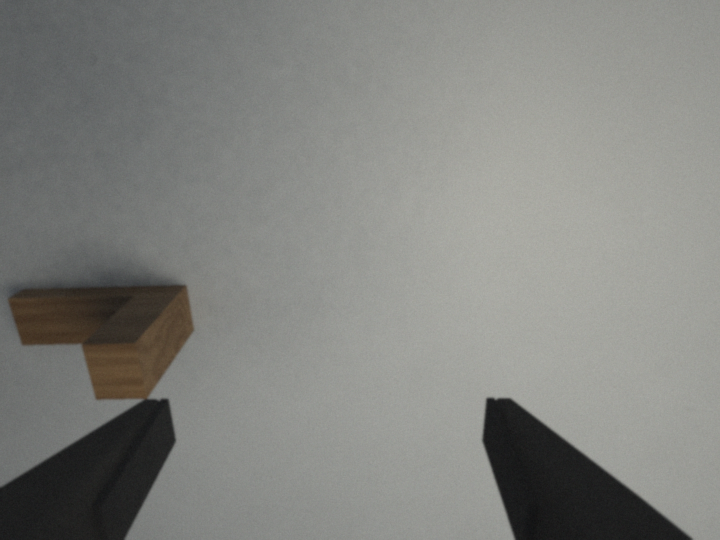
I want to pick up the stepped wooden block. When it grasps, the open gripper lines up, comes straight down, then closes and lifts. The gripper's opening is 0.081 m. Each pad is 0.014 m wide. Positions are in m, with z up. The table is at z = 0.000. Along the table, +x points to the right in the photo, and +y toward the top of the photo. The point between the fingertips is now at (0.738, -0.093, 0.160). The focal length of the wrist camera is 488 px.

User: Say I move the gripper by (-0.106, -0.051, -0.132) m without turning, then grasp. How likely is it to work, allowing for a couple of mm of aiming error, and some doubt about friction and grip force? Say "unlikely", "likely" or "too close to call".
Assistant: likely

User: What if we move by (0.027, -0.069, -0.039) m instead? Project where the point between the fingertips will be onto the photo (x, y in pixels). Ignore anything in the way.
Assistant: (409, 502)

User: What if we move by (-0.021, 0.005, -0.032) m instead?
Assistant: (268, 339)

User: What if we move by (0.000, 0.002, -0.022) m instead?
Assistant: (332, 365)

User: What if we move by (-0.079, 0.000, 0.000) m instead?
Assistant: (27, 417)

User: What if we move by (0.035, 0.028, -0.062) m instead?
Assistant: (435, 244)

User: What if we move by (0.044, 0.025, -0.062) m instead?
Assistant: (461, 252)

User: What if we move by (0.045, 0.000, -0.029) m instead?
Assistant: (478, 361)
